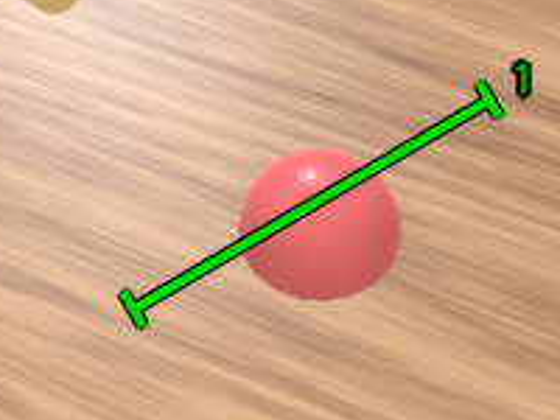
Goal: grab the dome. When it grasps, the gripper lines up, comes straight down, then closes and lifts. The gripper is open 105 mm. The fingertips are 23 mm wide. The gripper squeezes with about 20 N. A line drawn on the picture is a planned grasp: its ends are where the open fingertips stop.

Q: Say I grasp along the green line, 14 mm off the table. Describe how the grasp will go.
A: It slips out of the fingers as they lift.
